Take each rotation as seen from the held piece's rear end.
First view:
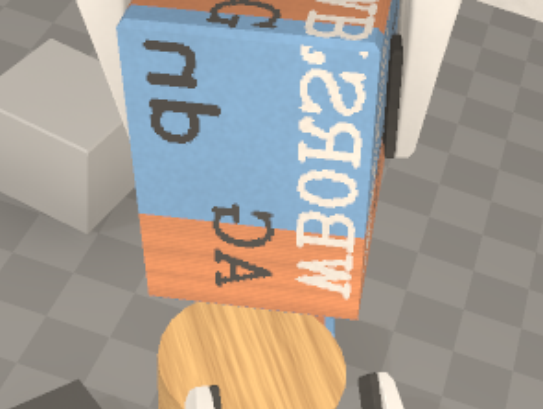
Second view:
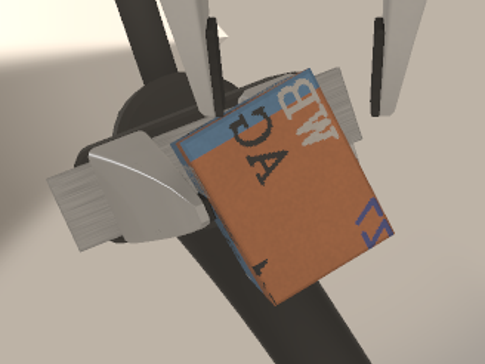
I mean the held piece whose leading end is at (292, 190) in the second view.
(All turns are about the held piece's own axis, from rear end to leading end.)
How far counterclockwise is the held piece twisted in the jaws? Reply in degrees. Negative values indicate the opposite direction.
-9
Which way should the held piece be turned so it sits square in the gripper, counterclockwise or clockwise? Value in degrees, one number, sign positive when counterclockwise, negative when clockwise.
+9
